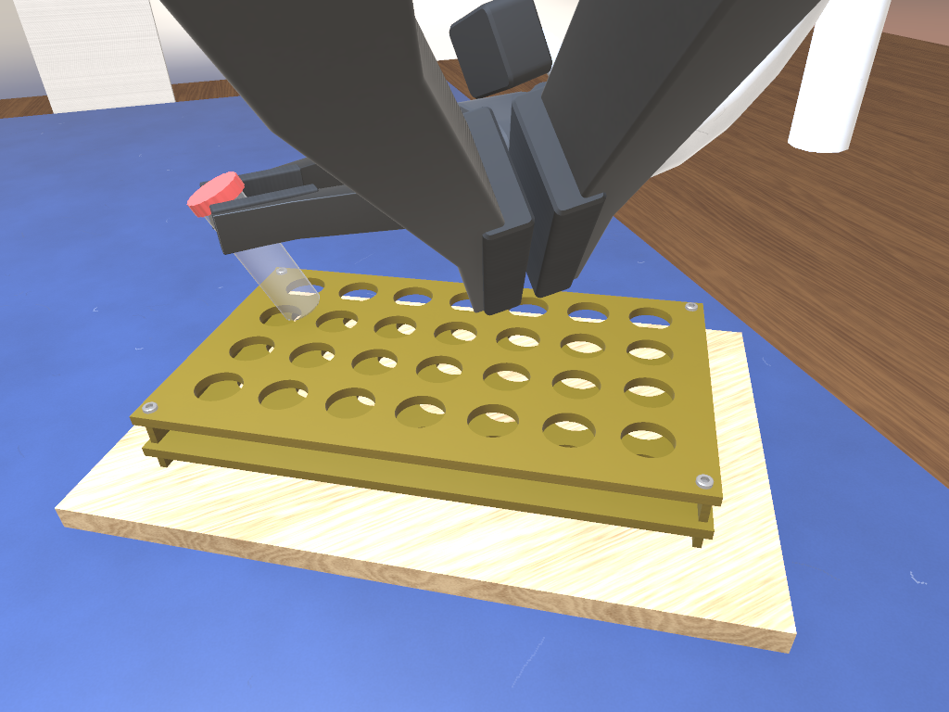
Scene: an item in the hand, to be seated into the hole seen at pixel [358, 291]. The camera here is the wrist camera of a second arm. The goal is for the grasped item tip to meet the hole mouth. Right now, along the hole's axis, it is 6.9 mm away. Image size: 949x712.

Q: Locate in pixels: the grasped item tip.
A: (303, 307)

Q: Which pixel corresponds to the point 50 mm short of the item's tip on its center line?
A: (235, 218)

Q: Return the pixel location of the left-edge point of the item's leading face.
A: (288, 316)

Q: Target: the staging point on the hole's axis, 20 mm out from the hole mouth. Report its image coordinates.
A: (353, 254)

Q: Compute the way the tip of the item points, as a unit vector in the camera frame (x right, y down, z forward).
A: [0.42, 0.69, 0.59]

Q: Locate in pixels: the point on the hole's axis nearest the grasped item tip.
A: (356, 279)

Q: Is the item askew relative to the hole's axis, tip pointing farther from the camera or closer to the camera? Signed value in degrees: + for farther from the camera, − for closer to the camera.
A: 0

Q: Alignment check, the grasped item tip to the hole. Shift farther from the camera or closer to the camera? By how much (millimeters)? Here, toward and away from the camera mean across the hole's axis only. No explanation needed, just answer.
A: farther, 20.9 mm

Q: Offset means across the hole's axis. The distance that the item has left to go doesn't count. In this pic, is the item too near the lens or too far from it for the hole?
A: Too near

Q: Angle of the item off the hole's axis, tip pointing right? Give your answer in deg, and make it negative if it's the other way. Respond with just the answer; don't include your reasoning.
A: +24

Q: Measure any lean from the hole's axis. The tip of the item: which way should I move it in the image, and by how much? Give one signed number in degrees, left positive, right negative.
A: 24°
